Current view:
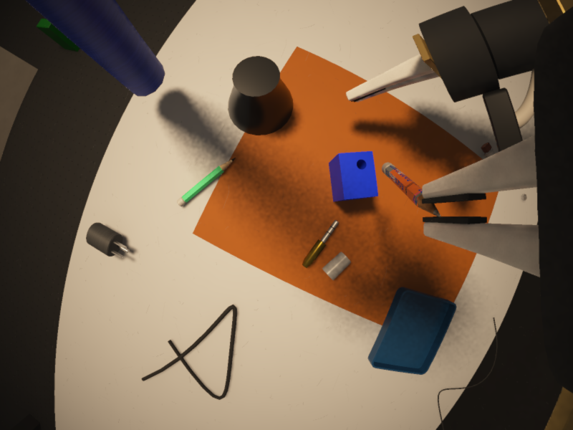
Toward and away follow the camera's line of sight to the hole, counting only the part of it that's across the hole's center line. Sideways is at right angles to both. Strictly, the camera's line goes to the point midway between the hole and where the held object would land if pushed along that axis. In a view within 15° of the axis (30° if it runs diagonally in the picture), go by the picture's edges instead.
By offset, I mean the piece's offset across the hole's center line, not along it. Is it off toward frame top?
No
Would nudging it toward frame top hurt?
No
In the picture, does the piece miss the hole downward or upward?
It misses downward in the picture.
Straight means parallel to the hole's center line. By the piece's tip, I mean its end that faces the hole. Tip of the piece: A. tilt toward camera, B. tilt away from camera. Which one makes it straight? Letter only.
A
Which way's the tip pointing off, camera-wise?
Away from the camera.
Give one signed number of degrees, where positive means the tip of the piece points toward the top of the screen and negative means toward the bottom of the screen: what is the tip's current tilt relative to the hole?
16.9
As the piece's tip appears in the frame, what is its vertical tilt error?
Tip tilted up
